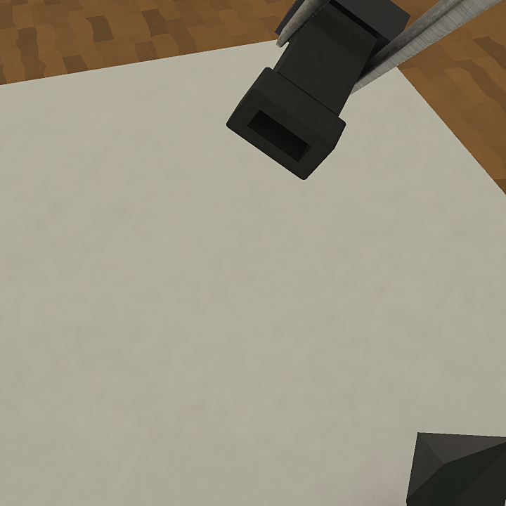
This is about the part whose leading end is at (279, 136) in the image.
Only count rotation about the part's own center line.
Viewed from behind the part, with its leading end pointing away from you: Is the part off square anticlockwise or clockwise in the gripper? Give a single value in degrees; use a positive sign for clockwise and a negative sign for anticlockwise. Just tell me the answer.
8

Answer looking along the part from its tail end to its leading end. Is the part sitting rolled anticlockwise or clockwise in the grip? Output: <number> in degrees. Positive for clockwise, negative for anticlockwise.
8

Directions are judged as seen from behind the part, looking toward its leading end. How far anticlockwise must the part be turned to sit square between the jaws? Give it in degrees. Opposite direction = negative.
8
